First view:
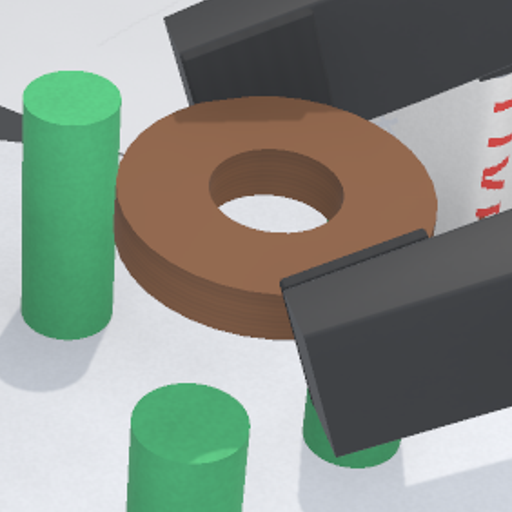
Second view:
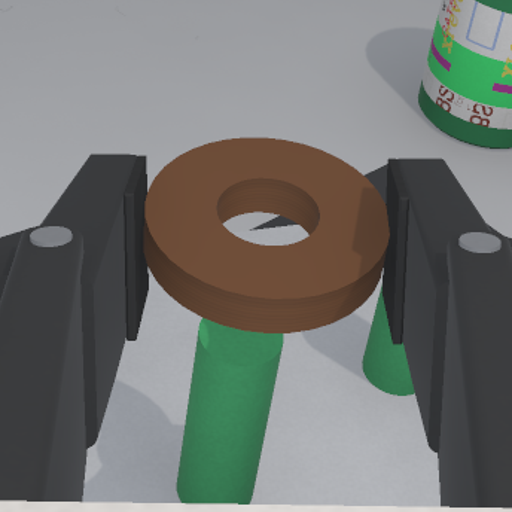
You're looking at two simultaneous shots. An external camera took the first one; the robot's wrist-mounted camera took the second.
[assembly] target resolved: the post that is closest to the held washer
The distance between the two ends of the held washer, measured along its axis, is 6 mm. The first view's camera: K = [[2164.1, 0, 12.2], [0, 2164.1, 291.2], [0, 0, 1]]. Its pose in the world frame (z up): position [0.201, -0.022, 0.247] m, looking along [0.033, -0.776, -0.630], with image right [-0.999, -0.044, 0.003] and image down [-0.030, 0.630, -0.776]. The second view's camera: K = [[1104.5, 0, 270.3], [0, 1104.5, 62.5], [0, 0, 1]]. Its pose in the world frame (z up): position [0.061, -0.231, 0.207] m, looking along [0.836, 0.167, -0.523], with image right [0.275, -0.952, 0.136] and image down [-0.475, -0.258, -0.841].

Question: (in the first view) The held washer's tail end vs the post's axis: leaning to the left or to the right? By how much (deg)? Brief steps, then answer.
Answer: Lower end at (270, 236)
10 mm back along its center line: (279, 164)
If it were straight, that would be at (277, 162)
The difference has a component of 1.9 px to the right
At about 9.44 px/mm, that's 1.9 / 9.44 = 0.2 mm
Its tail end leans asin(0.2 / 10) = 1° that way, so its lower end points to the left
=> Right, 1°
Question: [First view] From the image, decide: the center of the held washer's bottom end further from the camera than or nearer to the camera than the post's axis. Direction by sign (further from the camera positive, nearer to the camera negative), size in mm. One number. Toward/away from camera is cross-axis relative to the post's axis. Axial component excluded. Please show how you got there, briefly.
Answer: The first view: lower end at (270, 236), post at (190, 422)
The second view: lower end at (263, 245), post at (241, 333)
Let g be the gap along the axis, d the offset away from the first view's camera, and s the offset to the right in the first view
s ≈ 7.2 mm
In the first view it looks 21.0 mm out along the axis: 0.74 g + 0.67 d - 0.01 s = 21.0
In the second view it looks 1.1 mm across the axis (right is positive): 0.96 d - 0.26 s = 1.1
Solving: g = 25.7 mm, d = 3.1 mm
=> 3.1
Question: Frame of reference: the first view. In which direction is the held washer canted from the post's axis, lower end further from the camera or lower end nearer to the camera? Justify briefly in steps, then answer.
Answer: Lower end at (270, 236)
10 mm back along its center line: (279, 164)
If it were straight, that would be at (277, 162)
The difference has a component of 1.7 px nearer to the camera
At about 5.44 px/mm, that's 1.7 / 5.44 = 0.3 mm
Its tail end leans asin(0.3 / 10) = 2° that way, so its lower end points further from the camera
=> Further
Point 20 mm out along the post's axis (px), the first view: (200, 288)
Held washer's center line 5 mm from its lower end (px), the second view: (267, 218)
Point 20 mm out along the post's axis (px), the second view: (257, 239)
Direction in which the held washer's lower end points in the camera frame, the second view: [-0.10, 0.84, 0.53]
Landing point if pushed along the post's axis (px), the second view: (241, 370)
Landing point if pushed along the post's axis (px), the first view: (253, 410)
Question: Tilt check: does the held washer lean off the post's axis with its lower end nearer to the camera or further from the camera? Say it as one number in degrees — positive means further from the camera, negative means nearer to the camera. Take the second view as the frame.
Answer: 1
